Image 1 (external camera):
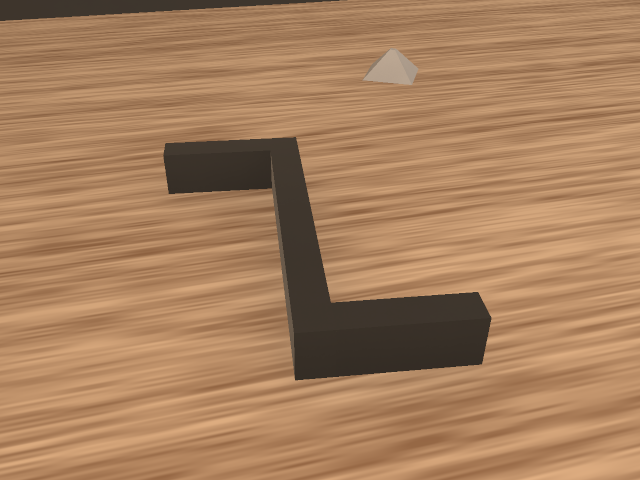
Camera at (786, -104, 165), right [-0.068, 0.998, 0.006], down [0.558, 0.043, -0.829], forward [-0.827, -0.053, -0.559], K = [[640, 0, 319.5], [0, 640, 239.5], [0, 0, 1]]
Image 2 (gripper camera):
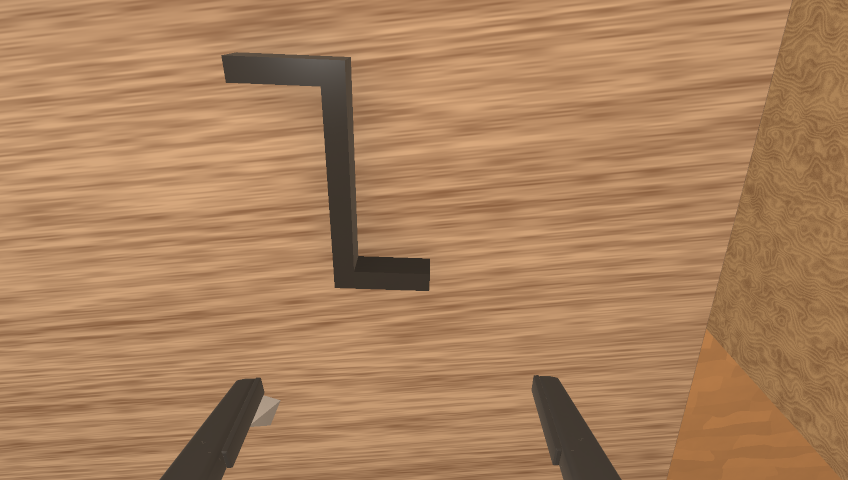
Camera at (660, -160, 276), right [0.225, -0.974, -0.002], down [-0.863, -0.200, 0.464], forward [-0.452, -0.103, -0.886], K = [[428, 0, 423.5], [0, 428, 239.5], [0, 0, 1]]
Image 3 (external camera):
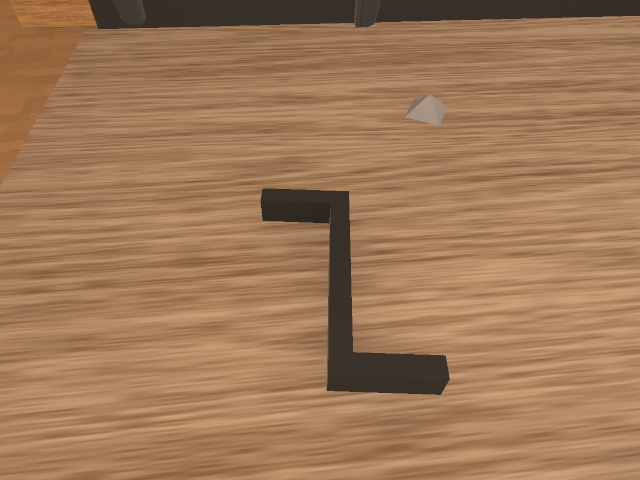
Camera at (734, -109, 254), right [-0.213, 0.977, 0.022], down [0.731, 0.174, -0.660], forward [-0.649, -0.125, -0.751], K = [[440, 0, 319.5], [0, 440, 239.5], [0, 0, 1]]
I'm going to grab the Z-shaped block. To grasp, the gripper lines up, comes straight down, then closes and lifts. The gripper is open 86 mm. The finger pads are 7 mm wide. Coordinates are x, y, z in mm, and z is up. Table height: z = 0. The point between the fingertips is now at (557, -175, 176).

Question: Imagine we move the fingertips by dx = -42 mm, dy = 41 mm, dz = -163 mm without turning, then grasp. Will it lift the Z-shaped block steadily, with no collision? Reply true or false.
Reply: true
